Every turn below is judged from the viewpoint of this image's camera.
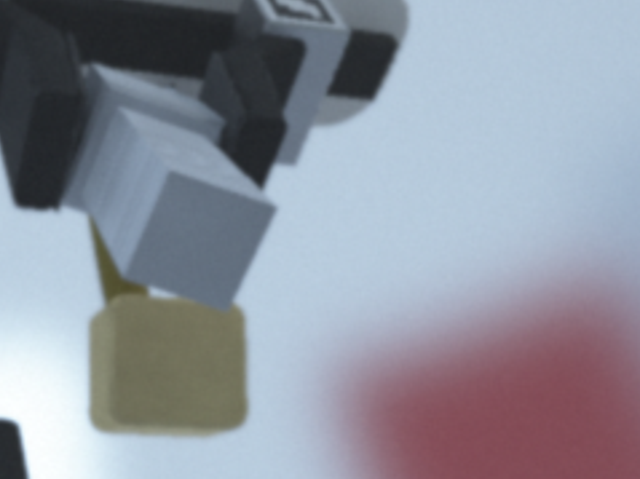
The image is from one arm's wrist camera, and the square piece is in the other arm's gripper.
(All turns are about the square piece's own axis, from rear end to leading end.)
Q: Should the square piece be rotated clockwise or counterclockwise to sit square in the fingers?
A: counterclockwise

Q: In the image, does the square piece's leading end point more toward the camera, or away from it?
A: toward
